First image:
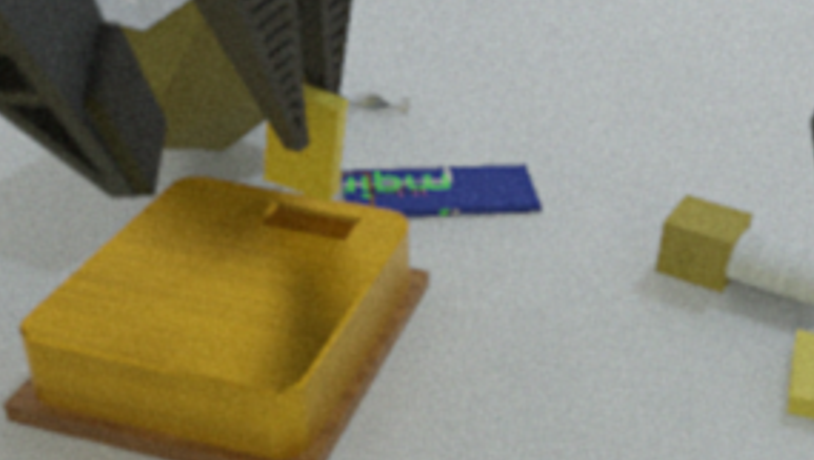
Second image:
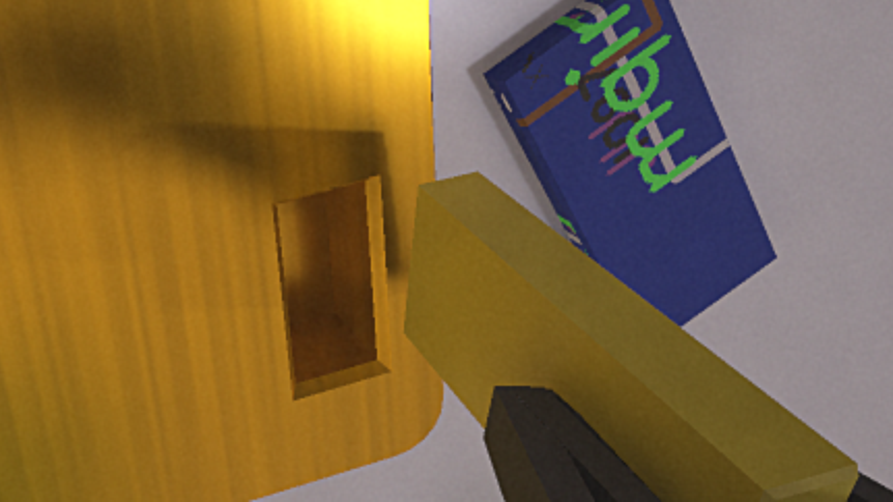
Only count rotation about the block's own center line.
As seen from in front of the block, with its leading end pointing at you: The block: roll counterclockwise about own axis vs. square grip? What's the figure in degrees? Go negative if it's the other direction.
-9
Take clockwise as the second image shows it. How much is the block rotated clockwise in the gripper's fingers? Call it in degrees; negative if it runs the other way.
-9
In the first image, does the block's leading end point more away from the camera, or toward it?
away
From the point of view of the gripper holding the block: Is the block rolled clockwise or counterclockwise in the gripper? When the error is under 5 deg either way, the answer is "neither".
counterclockwise
